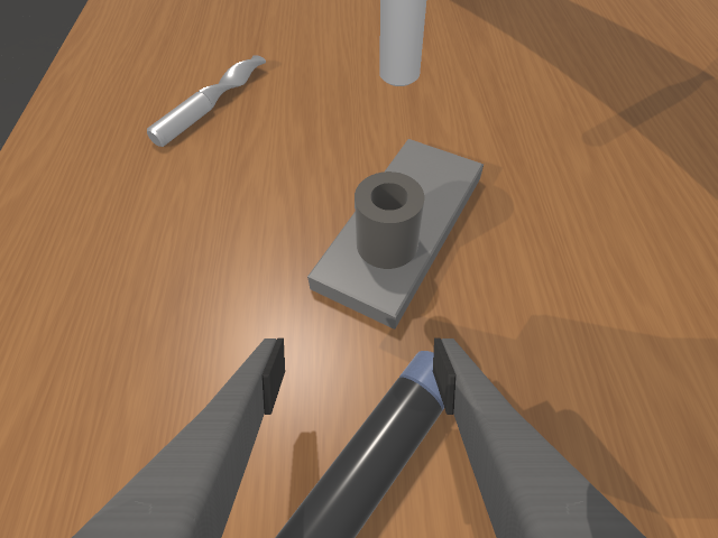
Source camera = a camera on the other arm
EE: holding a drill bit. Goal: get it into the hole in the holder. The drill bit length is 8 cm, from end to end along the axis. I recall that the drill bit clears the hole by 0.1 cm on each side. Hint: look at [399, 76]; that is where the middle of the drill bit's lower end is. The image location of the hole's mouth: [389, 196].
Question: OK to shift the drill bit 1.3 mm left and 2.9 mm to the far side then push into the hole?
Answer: No. That move goes the wrong way. Move the drill bit 1.3 mm left and 2.9 mm to the near side. Then guide it straight in.
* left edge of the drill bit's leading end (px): [383, 76]
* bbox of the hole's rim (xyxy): [370, 183, 407, 210]
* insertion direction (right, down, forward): [0.02, 0.57, 0.82]
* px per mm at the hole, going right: 2.9
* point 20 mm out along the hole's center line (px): [391, 151]
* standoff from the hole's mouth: 43.8 mm
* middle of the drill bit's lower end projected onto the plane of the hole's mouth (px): [393, 190]
